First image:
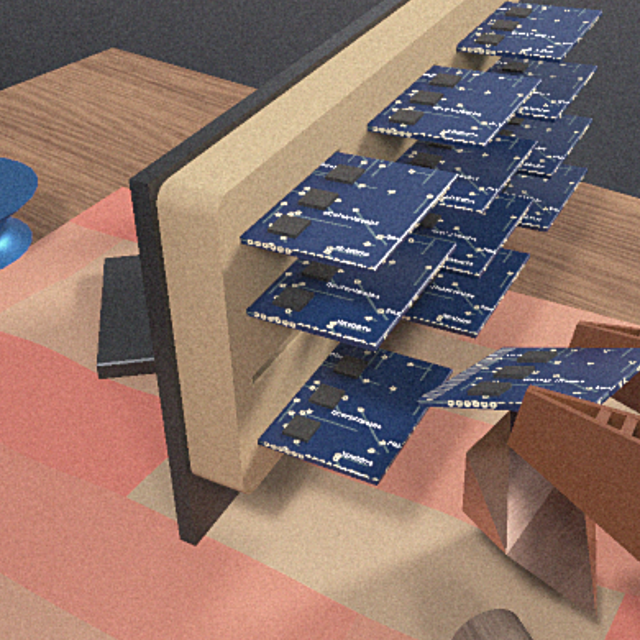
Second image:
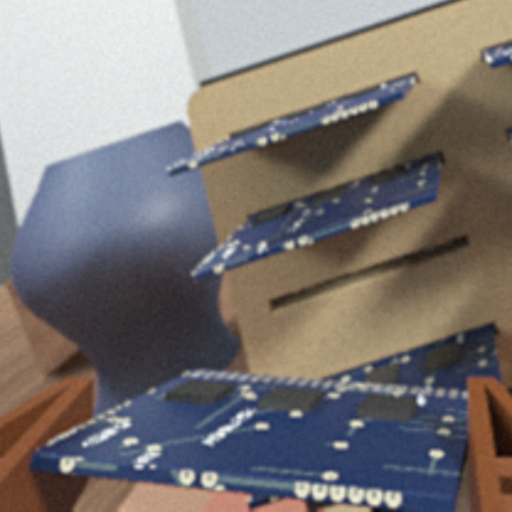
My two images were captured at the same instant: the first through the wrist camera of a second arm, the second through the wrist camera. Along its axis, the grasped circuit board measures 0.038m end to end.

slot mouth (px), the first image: [301, 328]
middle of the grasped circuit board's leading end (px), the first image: [463, 374]
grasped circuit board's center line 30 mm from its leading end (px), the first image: [590, 377]
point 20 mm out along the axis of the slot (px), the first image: [372, 348]
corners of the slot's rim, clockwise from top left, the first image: [343, 278], [343, 285], [253, 385], [253, 377]
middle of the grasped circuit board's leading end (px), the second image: [330, 386]
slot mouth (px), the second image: [370, 273]
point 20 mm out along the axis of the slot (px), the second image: [355, 315]
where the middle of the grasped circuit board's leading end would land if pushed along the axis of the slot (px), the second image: [369, 273]
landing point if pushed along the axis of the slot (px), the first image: [301, 328]
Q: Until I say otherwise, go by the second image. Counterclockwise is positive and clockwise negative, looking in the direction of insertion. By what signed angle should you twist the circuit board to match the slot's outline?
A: +18°
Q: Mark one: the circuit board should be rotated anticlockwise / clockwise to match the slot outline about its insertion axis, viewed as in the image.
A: anticlockwise
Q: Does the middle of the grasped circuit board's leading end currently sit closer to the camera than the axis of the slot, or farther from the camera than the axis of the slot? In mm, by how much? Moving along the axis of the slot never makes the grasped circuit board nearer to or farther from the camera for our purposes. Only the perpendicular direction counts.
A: 0 mm
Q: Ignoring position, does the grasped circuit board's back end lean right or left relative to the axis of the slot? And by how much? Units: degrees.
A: left, 10°
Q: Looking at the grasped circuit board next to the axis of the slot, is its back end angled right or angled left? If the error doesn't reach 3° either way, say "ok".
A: left
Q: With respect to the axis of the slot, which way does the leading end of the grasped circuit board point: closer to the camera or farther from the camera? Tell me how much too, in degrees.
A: farther, 13°
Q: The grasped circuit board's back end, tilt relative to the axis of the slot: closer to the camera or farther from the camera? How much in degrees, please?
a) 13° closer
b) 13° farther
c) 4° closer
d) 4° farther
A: a
